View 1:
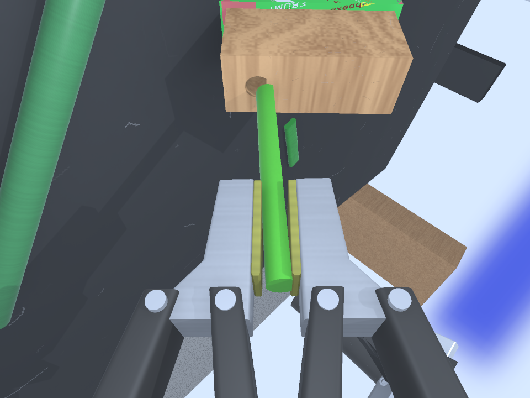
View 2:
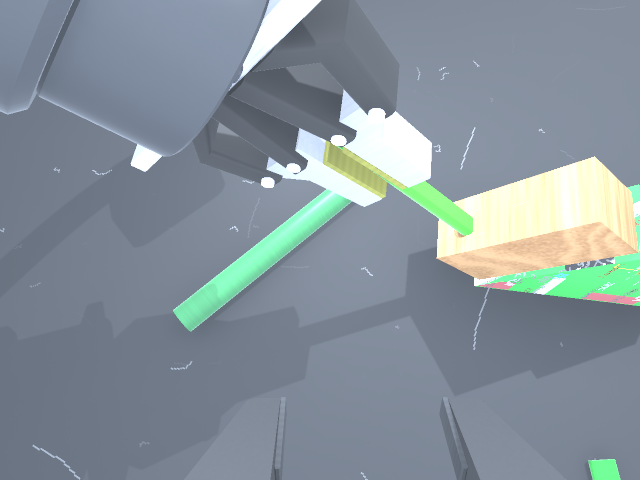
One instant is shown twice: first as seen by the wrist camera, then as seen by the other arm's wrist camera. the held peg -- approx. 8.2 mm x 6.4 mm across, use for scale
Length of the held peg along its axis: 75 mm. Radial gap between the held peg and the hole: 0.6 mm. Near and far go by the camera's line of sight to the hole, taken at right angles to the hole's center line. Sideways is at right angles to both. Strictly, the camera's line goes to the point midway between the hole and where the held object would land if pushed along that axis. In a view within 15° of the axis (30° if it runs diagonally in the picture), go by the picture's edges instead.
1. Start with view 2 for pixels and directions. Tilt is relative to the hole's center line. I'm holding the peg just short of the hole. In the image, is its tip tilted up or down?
Down

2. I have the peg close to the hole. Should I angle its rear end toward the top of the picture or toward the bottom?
Bottom

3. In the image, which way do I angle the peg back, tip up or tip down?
Tip up

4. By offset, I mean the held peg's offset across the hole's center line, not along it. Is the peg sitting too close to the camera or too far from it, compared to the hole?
Too close

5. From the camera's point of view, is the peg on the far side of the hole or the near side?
The near side

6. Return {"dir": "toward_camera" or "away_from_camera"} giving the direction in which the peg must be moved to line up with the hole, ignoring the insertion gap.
{"dir": "away_from_camera"}
